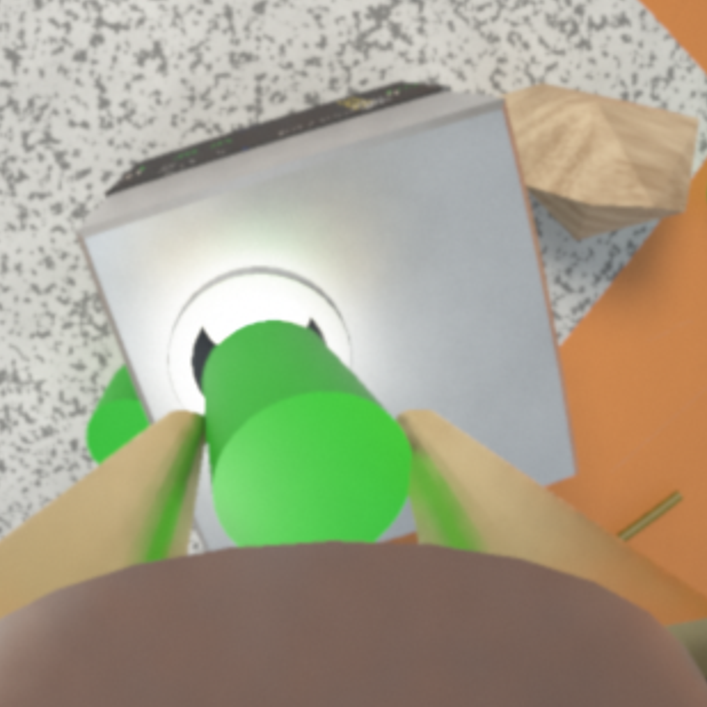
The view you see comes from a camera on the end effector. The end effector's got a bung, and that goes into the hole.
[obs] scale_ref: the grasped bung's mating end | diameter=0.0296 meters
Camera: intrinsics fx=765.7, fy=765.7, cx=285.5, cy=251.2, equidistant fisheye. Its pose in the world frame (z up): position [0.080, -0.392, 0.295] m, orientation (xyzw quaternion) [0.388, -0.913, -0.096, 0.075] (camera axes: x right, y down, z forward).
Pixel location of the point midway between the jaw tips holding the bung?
x=301, y=427

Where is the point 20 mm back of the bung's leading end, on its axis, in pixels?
x=288, y=425

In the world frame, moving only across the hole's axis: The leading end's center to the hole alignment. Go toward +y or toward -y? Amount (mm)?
1.2 mm +y

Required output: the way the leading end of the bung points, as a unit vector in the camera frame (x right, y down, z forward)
[-0.19, -0.23, 0.96]

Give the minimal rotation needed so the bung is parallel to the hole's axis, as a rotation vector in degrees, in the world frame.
[-5, 5, 0]

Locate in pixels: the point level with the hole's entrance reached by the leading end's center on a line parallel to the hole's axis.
x=267, y=362

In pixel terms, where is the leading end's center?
x=269, y=381

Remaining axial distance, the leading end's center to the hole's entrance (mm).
10.6 mm

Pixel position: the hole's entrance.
x=260, y=362

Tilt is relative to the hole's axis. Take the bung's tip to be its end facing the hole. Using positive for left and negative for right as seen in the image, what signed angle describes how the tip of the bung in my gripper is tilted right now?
7.2°

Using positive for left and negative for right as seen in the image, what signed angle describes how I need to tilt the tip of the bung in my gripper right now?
-7.2°

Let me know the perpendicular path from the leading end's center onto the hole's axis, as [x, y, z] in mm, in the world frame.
[1.1, 1.2, 0.0]

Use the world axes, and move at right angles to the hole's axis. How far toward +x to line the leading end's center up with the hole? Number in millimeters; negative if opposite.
1.1
